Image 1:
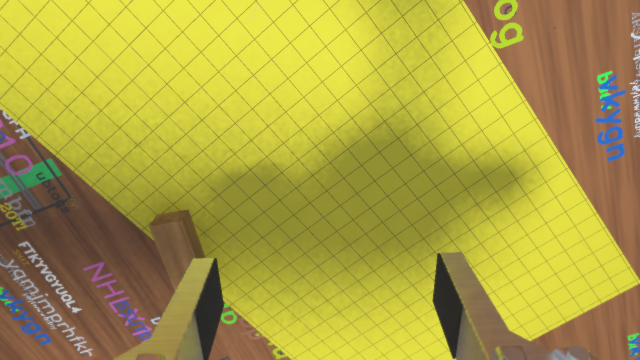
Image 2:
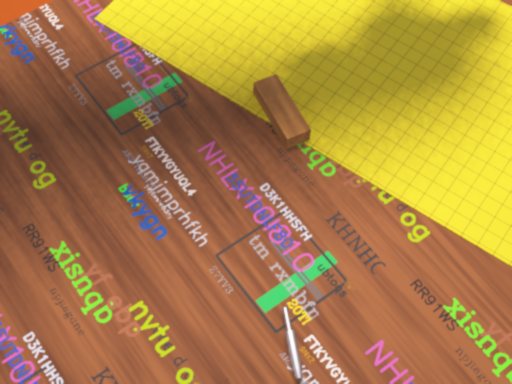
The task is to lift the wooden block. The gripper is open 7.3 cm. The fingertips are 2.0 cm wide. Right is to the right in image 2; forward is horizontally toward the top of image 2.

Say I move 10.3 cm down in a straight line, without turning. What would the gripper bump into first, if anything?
Nothing
